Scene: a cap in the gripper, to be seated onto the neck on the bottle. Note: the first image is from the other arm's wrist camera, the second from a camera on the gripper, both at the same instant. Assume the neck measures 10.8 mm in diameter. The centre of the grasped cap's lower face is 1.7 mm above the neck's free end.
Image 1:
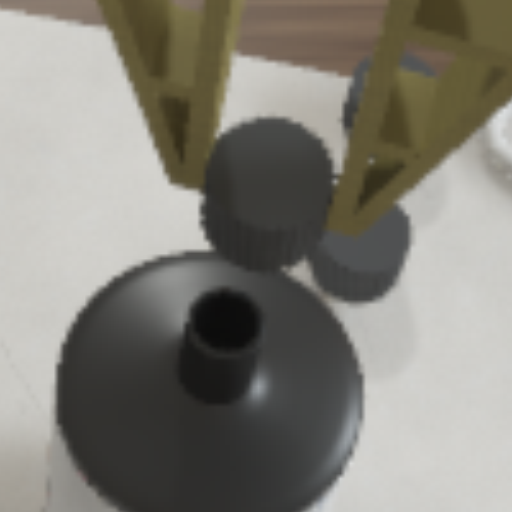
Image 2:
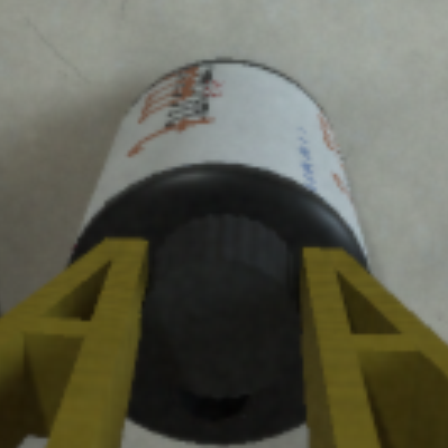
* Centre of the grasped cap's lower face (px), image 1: (262, 217)
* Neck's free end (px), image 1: (226, 322)
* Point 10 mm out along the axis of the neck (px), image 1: (234, 287)
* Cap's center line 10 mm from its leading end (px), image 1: (270, 180)
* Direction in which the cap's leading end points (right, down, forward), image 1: [0.07, 0.43, 0.90]
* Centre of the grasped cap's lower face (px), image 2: (224, 281)
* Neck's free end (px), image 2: (213, 391)
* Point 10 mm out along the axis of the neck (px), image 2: (210, 434)
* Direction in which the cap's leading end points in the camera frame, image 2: [0.03, -0.16, 0.99]
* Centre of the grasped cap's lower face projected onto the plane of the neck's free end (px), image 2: (224, 275)
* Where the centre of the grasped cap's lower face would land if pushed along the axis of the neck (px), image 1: (261, 223)
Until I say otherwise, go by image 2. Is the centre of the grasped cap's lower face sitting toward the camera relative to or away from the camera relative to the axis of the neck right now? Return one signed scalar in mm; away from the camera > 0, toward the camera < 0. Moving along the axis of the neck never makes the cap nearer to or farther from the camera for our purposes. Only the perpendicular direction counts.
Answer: -16
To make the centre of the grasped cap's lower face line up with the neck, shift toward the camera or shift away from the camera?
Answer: Away
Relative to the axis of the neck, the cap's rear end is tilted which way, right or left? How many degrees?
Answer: Left, 1°
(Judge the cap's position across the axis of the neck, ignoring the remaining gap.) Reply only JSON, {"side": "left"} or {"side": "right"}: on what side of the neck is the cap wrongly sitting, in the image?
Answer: {"side": "right"}
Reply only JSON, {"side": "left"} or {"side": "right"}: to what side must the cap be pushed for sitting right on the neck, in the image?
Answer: {"side": "left"}
